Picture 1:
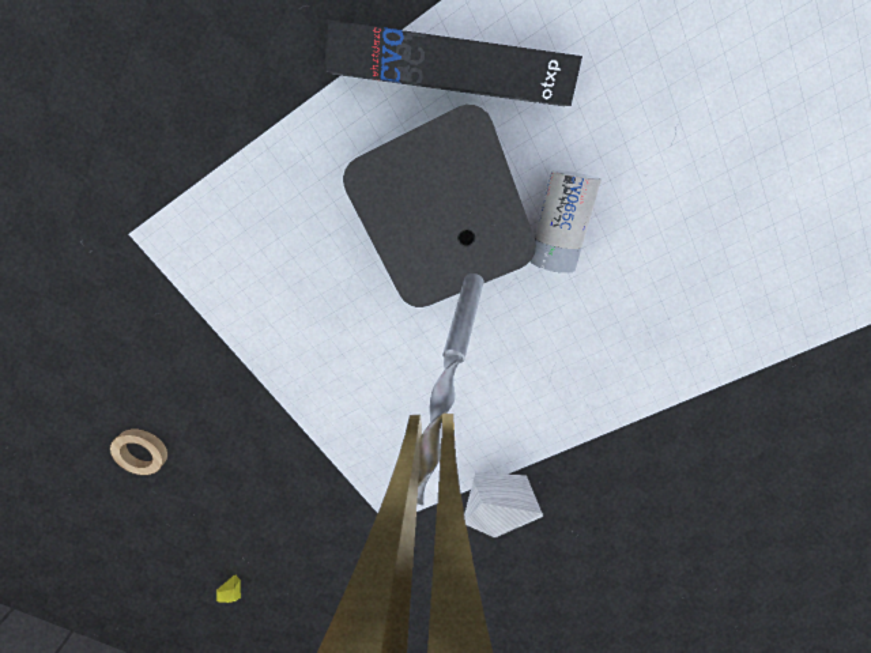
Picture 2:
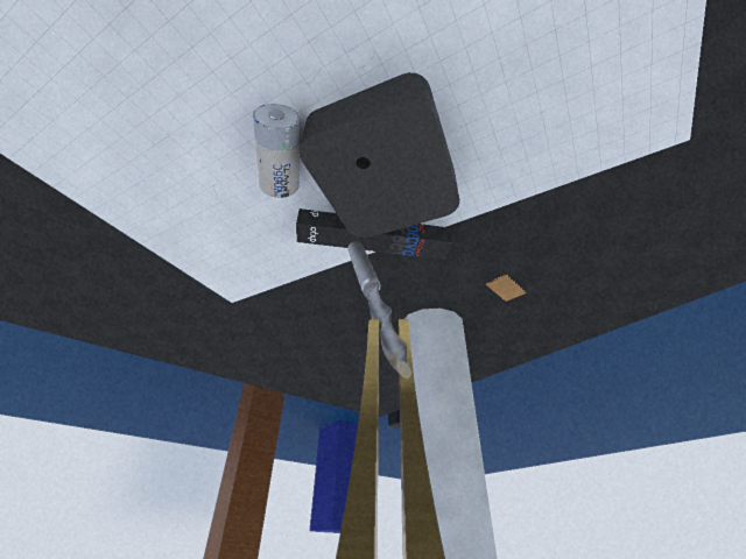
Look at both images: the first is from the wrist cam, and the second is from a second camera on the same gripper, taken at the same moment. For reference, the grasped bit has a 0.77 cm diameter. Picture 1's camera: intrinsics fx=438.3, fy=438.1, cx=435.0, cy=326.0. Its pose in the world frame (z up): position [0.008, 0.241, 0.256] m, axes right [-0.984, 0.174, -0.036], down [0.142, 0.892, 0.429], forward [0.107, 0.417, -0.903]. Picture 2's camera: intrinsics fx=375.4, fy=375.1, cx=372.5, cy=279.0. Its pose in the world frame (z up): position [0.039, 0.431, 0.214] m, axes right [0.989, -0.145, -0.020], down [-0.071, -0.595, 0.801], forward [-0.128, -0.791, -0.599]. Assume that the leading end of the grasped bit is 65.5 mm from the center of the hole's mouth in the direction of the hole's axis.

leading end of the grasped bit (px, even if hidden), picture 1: (474, 279)
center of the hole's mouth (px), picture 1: (466, 238)
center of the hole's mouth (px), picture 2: (363, 164)
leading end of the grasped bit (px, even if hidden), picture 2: (355, 248)
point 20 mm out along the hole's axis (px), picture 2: (361, 186)
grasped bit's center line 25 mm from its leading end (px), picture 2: (364, 271)
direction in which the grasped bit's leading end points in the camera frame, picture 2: [-0.20, -0.47, 0.86]
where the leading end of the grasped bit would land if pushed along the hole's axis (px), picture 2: (360, 164)
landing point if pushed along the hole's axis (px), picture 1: (468, 238)
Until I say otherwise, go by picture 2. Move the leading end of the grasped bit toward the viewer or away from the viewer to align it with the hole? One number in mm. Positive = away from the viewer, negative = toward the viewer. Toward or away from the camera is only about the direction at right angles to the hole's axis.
0
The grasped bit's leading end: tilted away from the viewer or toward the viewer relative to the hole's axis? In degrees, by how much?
25 deg away
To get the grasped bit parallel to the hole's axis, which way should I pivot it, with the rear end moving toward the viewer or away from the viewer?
away
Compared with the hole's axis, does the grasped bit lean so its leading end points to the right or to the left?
left
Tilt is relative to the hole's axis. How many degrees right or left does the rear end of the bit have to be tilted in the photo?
11° left.
